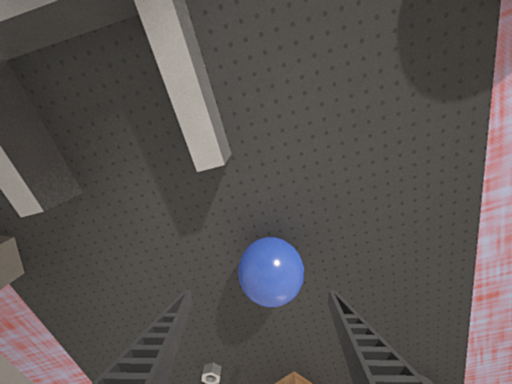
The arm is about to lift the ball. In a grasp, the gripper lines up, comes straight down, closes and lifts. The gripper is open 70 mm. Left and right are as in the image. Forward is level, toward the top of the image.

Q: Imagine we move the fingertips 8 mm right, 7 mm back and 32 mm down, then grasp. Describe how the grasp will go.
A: The fingers miss it, and close on air.

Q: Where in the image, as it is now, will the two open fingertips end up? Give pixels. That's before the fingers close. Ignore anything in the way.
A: (218, 266) and (324, 266)
